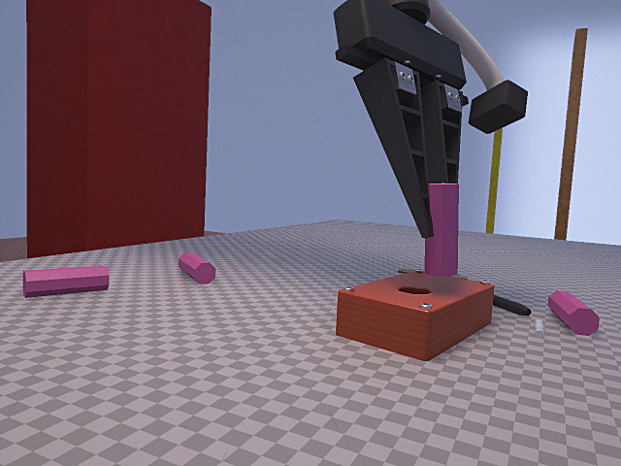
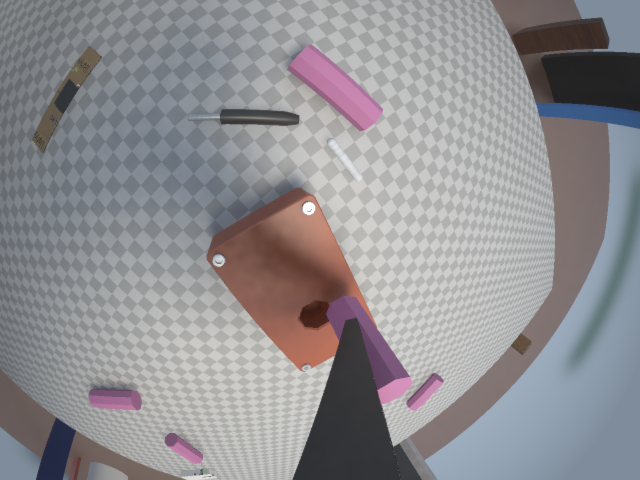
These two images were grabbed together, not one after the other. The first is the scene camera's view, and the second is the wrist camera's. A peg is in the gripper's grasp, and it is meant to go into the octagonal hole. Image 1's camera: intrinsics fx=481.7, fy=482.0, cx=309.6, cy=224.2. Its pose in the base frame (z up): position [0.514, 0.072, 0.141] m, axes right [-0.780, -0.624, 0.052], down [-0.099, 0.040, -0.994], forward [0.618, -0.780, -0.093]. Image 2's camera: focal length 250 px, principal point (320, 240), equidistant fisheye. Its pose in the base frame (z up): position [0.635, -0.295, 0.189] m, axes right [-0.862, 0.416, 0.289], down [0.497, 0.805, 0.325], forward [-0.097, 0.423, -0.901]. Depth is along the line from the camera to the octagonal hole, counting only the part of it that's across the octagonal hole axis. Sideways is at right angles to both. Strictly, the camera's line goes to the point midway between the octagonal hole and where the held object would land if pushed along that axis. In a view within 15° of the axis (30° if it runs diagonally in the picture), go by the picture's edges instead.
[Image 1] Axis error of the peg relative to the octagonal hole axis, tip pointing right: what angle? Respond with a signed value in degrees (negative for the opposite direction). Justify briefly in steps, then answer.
Tip at (441, 273)
50 mm back along its center line: (441, 191)
If it were straight, that would be at (447, 191)
The difference has a component of 5.7 px left
At about 1.73 px/mm, that's 5.7 / 1.73 = 3.3 mm
Its tail end leans asin(3.3 / 50) = 4° that way, so its tip points right
=> 4

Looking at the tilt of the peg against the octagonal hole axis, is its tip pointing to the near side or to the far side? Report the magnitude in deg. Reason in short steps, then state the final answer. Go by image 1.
If it were straight, the peg would be seen about 80° from end-on
It's seen about 77° from end-on
Its tail end leans 80 - 77 = 3° to the near side, so its tip points to the far side
=> 3 degrees to the far side

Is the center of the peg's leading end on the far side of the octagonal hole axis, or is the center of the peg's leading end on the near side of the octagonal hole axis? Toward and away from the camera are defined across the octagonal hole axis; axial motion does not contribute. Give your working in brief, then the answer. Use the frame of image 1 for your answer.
Image 1: tip at (441, 273), octagonal hole at (414, 290)
Image 2: tip at (343, 309), octagonal hole at (316, 315)
Let g be the gap along the axis, d the offset away from image 1's camera, and s the offset to the right in image 1
s ≈ 15.3 mm
In image 1 it looks 11.7 mm out along the axis: 0.98 g + 0.21 d - 0.01 s = 11.7
In image 2 it looks 3.3 mm out along the axis: 0.64 g - 0.66 d - 0.39 s = 3.3
Solving: g = 12.5 mm, d = -1.9 mm
=> near side
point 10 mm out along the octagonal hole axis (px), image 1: (415, 274)
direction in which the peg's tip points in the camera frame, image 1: [0.02, 0.99, 0.12]
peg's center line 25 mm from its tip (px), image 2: (362, 342)
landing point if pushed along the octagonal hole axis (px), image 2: (335, 297)
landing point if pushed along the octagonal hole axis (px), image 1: (439, 293)

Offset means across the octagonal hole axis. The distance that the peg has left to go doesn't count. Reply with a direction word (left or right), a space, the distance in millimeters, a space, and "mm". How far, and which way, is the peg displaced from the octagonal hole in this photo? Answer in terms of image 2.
right 14.6 mm

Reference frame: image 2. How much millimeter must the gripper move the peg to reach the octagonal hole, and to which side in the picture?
14.6 mm to the left
